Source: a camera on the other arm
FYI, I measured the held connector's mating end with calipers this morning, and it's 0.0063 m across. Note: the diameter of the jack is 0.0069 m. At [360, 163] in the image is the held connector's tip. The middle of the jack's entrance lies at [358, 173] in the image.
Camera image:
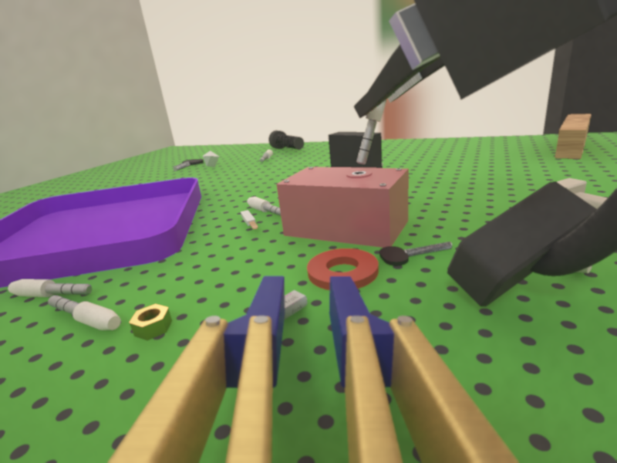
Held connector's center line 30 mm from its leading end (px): [372, 120]
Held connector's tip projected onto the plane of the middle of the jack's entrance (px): [361, 173]
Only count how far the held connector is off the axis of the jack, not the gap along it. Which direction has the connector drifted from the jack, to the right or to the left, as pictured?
It has drifted to the right.
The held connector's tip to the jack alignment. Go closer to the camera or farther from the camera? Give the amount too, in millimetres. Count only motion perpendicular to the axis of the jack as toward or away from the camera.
Unclear from this view: probably between 2 mm closer and 10 mm farther. I'd look again from closer, or from another side.
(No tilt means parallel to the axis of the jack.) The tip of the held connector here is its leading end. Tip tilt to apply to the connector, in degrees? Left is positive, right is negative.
-19°
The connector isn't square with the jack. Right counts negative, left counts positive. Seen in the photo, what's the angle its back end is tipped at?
-19°
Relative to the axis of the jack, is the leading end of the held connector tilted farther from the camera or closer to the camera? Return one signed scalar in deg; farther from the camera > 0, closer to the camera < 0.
-12
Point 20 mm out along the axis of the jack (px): [357, 144]
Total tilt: 22°
